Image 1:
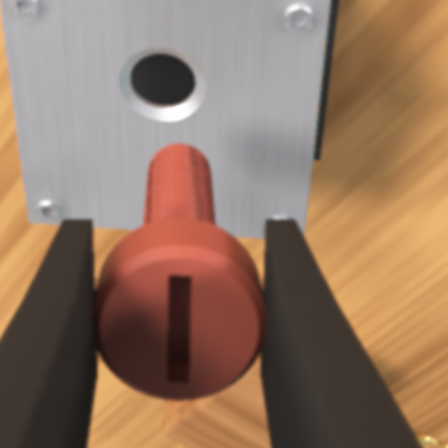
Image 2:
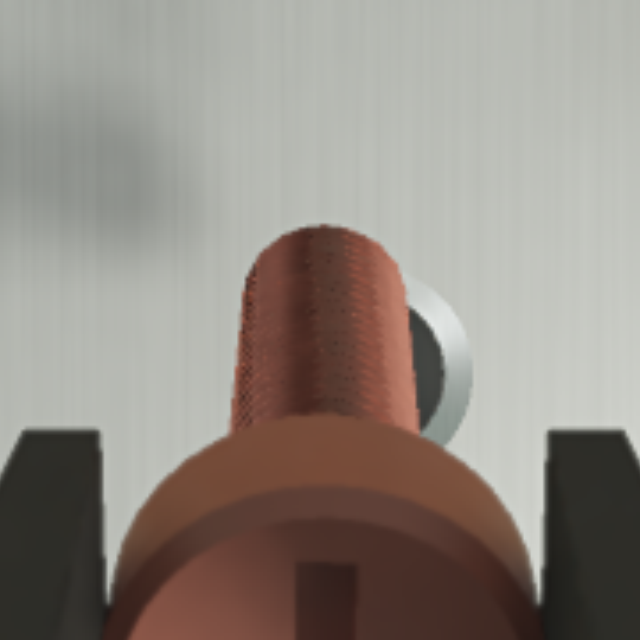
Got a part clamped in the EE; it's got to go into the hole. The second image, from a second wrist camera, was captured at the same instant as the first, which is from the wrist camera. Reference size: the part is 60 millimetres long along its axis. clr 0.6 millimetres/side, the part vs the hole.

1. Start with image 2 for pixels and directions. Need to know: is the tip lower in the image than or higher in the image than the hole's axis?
higher

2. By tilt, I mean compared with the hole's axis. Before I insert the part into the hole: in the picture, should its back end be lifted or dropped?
Lifted

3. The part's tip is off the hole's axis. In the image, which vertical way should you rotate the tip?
Down

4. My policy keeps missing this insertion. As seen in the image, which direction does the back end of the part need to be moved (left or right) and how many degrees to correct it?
Right, 5 degrees

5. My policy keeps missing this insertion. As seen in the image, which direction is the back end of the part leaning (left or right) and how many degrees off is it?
Left, 5 degrees
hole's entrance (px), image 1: [162, 85]
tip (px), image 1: [179, 172]
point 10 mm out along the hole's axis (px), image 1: [156, 115]
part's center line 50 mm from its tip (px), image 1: [179, 295]
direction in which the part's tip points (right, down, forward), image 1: [0.00, -0.35, 0.94]
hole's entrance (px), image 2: [365, 374]
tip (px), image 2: [323, 299]
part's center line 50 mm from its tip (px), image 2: [323, 615]
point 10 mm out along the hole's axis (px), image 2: [381, 378]
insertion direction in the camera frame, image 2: [-0.10, -0.02, 0.99]
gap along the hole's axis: 19.4 mm
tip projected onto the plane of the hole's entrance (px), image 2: [299, 300]
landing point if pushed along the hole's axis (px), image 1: [188, 111]
